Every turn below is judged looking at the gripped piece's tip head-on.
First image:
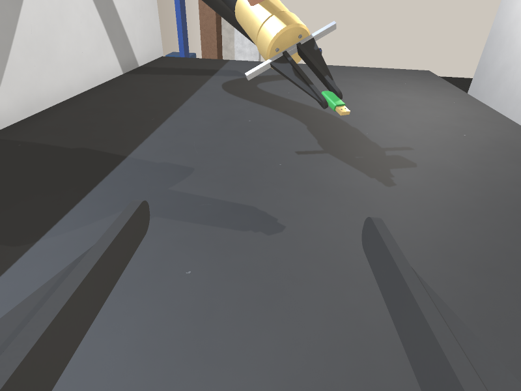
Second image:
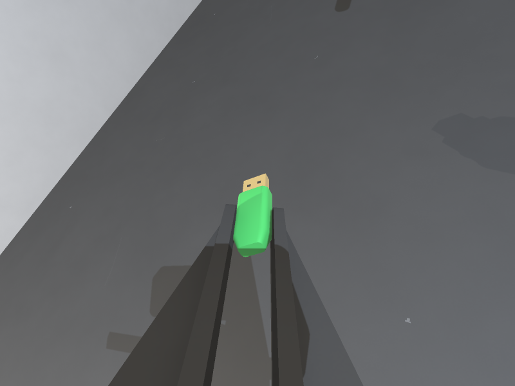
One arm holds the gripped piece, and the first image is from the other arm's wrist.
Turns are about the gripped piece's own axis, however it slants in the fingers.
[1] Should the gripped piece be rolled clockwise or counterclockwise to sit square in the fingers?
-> Counterclockwise
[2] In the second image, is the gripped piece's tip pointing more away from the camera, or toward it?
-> Away
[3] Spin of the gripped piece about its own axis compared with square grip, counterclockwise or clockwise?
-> Clockwise
